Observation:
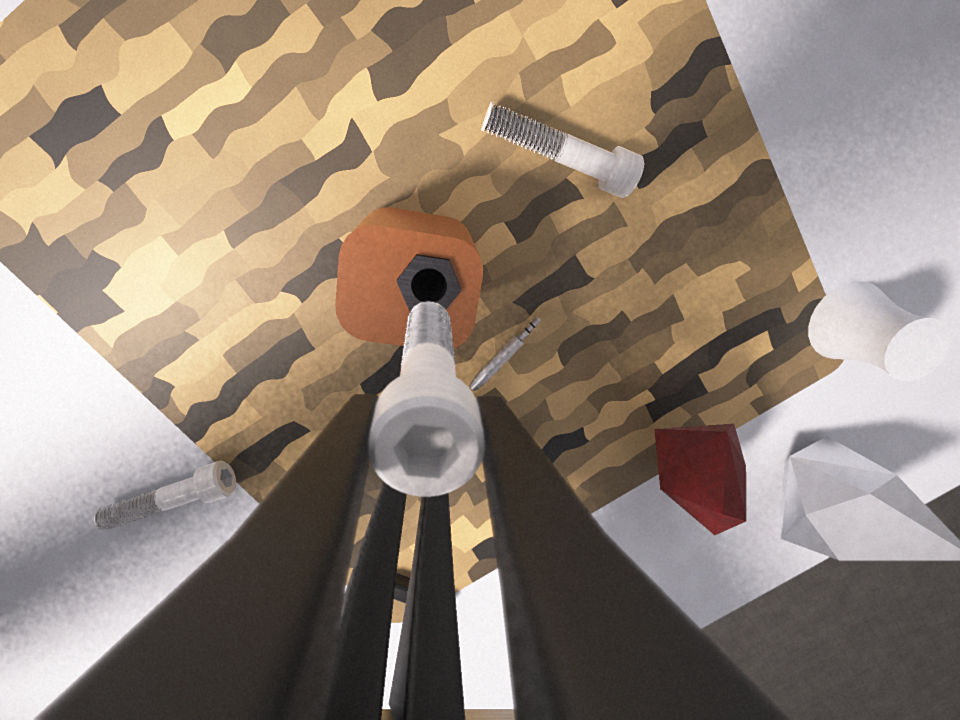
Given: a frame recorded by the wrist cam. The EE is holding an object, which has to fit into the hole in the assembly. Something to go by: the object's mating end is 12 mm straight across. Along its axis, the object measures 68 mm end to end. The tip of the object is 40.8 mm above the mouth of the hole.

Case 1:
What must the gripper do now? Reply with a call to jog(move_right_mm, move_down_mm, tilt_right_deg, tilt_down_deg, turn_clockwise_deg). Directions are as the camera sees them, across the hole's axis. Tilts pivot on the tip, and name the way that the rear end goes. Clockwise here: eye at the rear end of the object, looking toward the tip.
jog(-0.3, 0.0, 0, 0, 0)
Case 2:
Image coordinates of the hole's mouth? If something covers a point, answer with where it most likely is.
[429, 286]
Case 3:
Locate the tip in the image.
[429, 321]
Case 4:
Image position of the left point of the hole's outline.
[411, 286]
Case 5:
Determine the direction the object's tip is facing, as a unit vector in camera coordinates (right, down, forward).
[-0.08, -0.37, 0.92]
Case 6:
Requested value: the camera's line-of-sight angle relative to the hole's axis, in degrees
14°
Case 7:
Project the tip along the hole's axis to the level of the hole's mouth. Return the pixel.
[429, 286]
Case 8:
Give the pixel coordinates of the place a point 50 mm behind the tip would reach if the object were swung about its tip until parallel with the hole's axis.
[427, 401]
